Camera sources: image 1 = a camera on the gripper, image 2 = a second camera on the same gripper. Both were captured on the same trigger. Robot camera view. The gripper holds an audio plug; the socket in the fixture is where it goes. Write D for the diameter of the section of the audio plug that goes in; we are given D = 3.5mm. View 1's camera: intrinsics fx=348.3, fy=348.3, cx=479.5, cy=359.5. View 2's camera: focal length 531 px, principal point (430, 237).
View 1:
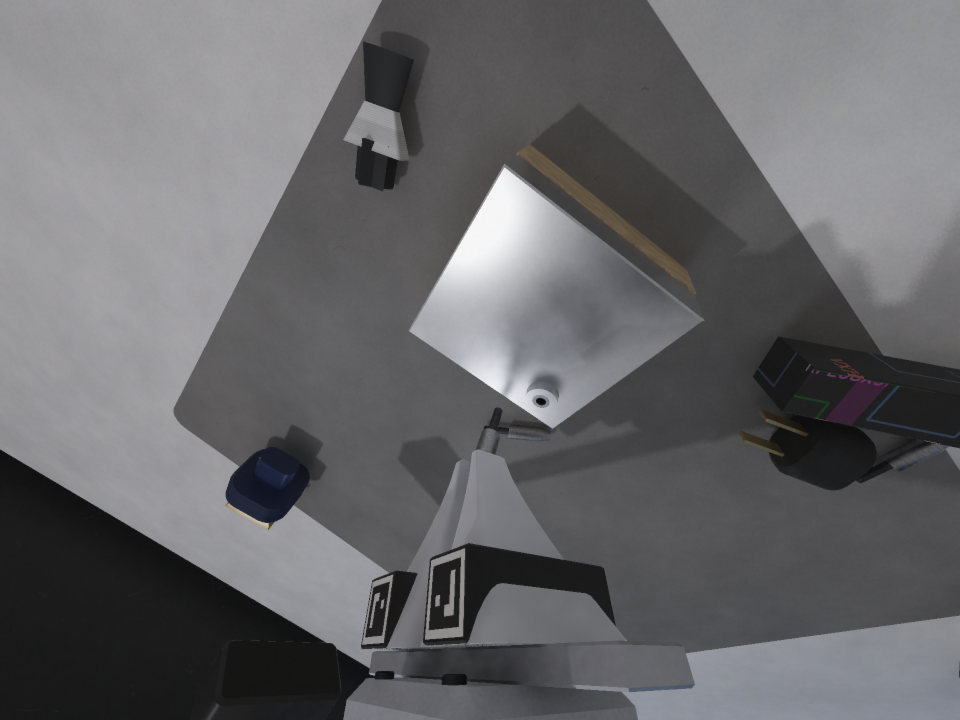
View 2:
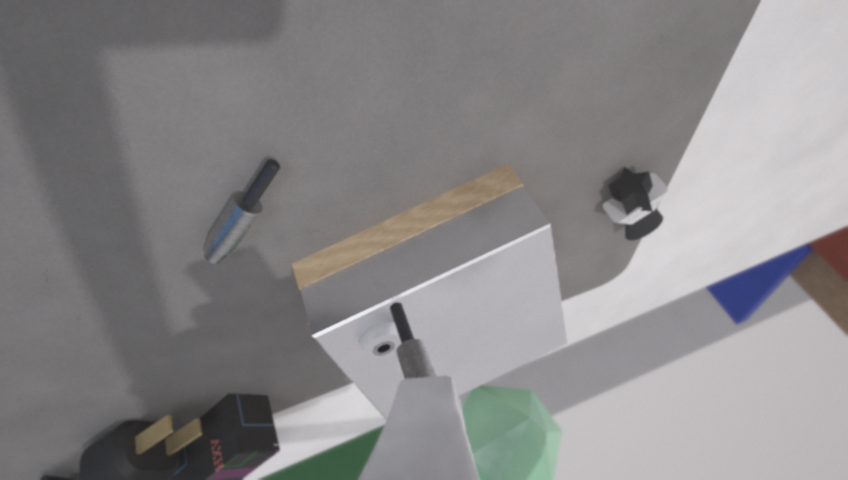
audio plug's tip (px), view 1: (498, 409)
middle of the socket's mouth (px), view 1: (540, 401)
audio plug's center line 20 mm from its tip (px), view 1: (487, 447)
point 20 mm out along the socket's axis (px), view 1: (531, 440)
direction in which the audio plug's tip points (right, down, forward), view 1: [0.26, -0.60, 0.76]
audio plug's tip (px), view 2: (395, 305)
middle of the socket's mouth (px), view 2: (383, 348)
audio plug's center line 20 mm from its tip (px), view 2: (417, 368)
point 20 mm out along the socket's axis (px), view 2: (404, 408)
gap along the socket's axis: 0.2 mm
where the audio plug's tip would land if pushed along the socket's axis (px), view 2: (395, 304)
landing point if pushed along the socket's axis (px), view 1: (498, 409)

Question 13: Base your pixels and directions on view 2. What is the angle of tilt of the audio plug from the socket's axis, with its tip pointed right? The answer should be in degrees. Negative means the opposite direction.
1.7

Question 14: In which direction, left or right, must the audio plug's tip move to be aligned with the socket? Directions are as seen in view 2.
left

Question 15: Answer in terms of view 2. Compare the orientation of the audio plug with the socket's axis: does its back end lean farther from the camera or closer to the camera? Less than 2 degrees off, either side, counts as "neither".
neither

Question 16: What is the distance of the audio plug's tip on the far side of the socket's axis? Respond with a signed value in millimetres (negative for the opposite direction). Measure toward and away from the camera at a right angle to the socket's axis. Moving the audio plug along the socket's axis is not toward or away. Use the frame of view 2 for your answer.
-17.7

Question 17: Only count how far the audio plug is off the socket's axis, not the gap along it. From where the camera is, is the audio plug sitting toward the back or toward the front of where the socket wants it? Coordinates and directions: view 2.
front
